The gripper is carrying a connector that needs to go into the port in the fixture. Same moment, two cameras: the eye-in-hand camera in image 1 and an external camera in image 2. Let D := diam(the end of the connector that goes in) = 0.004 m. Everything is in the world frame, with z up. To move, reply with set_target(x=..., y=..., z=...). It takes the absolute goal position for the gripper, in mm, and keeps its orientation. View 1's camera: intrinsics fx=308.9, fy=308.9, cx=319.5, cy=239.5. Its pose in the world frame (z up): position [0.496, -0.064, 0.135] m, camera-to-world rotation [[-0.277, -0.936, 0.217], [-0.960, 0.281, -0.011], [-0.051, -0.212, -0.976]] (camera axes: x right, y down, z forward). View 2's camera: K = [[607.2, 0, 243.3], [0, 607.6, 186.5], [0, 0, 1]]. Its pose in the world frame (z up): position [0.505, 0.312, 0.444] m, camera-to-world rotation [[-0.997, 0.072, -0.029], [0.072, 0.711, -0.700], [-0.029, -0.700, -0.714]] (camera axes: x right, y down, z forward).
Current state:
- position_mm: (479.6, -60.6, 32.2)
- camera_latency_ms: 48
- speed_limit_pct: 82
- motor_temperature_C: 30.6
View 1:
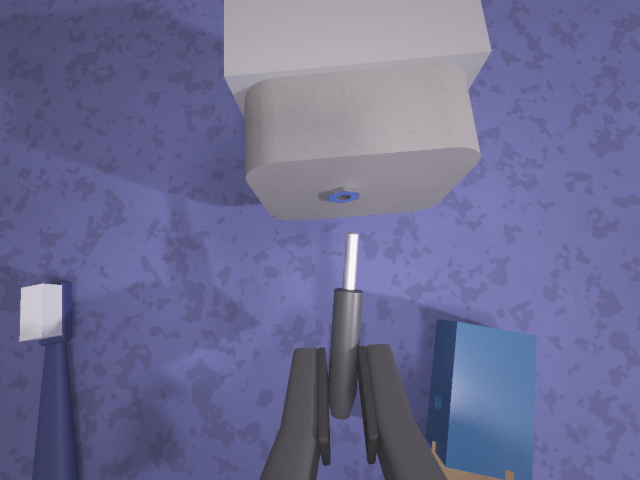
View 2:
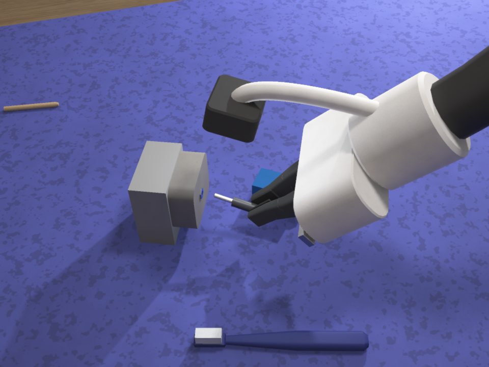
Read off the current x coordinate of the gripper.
479.6 mm
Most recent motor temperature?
30.6 C
